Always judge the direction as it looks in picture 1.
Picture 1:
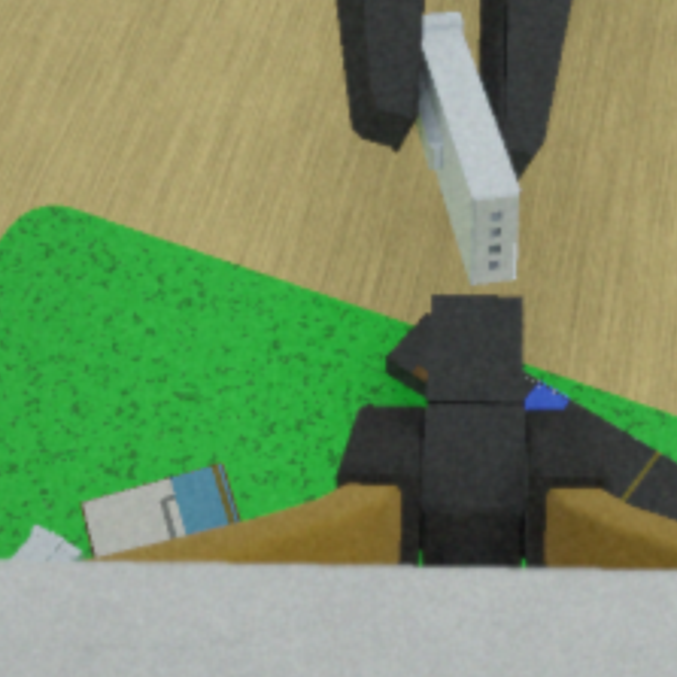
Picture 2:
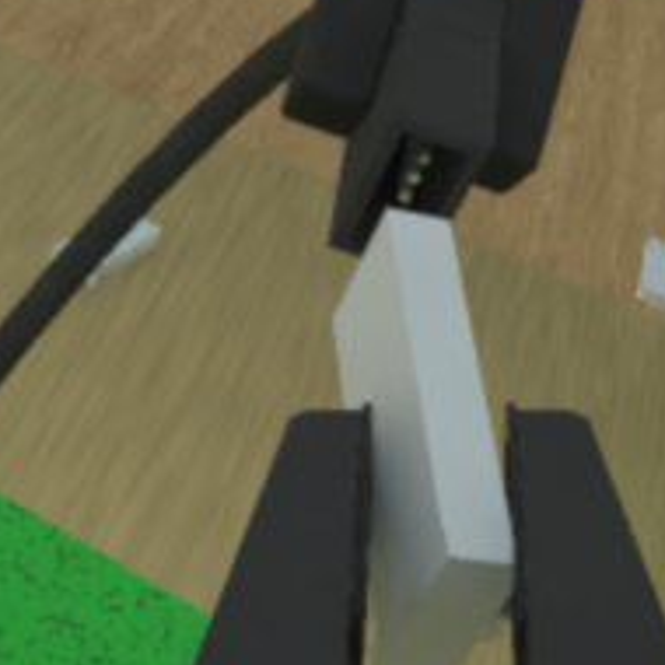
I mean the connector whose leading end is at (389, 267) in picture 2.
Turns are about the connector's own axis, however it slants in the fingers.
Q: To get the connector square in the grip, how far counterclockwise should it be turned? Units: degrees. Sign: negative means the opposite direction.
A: -22
